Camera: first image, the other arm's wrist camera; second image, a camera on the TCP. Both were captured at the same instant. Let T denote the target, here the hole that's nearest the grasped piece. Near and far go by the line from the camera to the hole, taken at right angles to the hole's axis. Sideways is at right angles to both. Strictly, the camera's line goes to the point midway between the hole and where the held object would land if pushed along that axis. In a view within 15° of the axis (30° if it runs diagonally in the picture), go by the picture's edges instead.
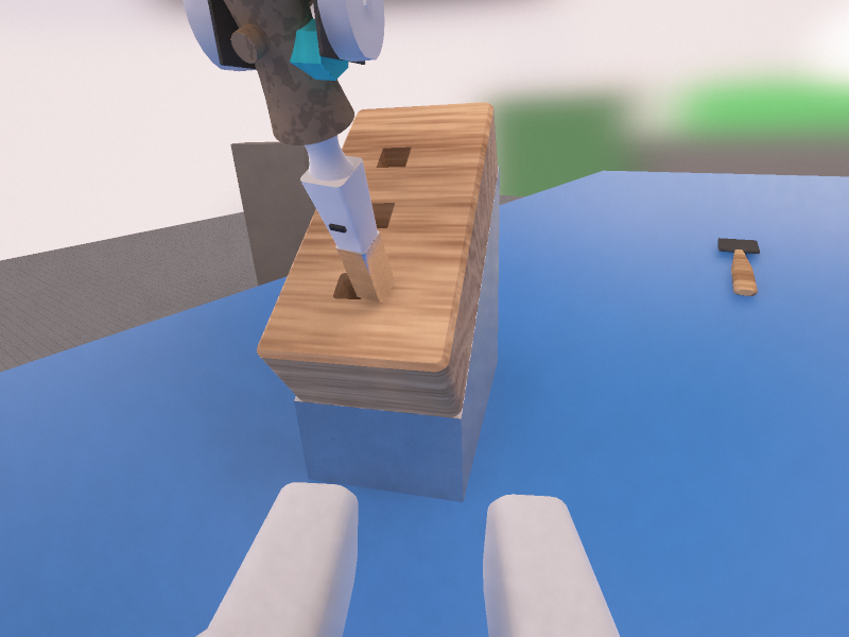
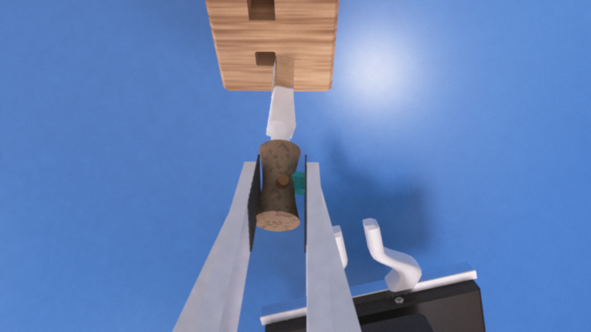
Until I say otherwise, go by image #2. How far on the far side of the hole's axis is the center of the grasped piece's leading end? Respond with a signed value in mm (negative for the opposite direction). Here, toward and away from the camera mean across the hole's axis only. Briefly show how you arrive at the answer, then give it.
Image #2: tip at [283, 63], hole at [265, 58]
Image #1: tip at [376, 289], hole at [351, 285]
Let g be the gap along the axis, d the offset away from image #2's camera, and s the offset to the right in image #2
s ≈ 9.1 mm
In image #2 it looks 1.6 mm out along the axis: 0.73 g + 0.69 d - 0.02 s = 1.6
In image #1 it looks -4.1 mm out along the axis: 0.68 g - 0.56 d - 0.48 s = -4.1
Solving: g = 1.3 mm, d = 1.2 mm
Answer: 1.2

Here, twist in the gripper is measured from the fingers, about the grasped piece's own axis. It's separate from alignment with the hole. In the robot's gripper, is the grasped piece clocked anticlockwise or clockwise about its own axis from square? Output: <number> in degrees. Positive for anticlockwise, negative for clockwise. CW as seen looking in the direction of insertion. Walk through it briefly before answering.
Across its tip, its midline runs from [275, 62] to [292, 65]
Square in the fingers, that would run from [274, 63] to [292, 63]
So it's rolled about 14° clockwise
Answer: -14

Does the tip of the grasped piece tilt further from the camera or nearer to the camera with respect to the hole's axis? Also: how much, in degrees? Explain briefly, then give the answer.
If it were straight, the grasped piece would be seen about 47° from end-on
It's seen about 44° from end-on
Its rear end leans 47 - 44 = 3° nearer to the camera, so its tip points further from the camera
Answer: 3° further

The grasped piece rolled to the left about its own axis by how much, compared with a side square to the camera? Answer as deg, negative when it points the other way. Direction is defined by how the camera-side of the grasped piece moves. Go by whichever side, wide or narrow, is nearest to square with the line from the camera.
-11

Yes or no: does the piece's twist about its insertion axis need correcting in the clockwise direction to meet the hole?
No

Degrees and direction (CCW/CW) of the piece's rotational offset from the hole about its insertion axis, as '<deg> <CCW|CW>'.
14 CW

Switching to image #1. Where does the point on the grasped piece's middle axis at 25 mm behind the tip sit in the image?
[352, 226]

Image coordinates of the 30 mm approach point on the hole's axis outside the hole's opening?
[316, 215]

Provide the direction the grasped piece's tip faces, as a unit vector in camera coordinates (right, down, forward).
[0.17, 0.61, 0.78]

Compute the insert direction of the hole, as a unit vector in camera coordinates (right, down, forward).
[0.18, 0.56, 0.81]

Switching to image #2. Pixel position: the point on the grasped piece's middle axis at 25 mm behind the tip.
[282, 100]

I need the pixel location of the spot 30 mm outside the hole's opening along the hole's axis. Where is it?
[262, 106]

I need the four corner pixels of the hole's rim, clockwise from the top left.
[254, 51], [275, 51], [276, 65], [256, 65]

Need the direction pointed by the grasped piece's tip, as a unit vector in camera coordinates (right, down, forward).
[0.02, -0.83, 0.56]

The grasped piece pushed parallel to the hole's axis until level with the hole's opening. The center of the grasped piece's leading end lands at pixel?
[283, 61]

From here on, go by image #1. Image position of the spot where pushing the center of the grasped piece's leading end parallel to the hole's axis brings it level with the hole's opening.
[377, 291]

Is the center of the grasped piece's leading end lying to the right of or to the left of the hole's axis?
Right

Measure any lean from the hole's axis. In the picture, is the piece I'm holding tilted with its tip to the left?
Yes
